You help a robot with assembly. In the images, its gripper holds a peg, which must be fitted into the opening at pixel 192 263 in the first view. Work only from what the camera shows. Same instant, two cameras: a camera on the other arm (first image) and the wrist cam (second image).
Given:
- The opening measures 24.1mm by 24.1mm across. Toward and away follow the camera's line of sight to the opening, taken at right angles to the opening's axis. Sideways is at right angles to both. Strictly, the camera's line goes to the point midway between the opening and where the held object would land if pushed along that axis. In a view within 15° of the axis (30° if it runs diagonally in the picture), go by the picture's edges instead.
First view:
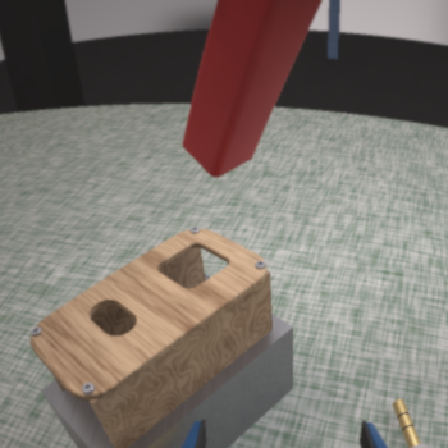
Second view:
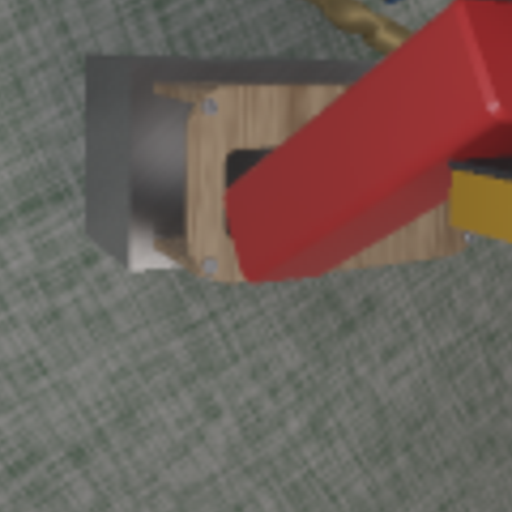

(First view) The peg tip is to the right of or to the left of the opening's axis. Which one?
Right
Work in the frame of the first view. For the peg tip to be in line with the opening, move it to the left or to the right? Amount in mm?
Left, 15.6 mm
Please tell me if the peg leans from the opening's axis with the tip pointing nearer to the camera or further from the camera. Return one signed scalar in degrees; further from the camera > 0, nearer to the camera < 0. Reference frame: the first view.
27
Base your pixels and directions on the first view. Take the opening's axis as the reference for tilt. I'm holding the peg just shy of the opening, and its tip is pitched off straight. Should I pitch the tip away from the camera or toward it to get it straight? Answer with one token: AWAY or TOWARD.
TOWARD
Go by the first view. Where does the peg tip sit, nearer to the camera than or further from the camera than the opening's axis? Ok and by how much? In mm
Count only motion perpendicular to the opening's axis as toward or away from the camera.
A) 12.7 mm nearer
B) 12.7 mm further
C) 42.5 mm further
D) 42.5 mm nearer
B
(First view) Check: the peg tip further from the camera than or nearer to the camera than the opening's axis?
Further
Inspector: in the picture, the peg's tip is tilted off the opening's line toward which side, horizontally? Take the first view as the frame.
Left
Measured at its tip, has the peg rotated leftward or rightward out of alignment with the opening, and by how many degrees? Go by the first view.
Leftward, 14°
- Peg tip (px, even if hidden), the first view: (217, 151)
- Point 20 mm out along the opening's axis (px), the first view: (185, 223)
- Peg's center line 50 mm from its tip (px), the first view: (250, 52)
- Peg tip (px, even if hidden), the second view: (272, 234)
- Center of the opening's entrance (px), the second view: (267, 193)
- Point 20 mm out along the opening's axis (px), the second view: (303, 206)
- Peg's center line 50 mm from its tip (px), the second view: (403, 142)
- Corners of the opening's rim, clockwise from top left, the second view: (225, 149), (307, 146), (307, 234), (225, 241)
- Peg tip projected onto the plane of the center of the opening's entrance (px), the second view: (196, 200)
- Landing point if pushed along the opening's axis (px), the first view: (226, 241)
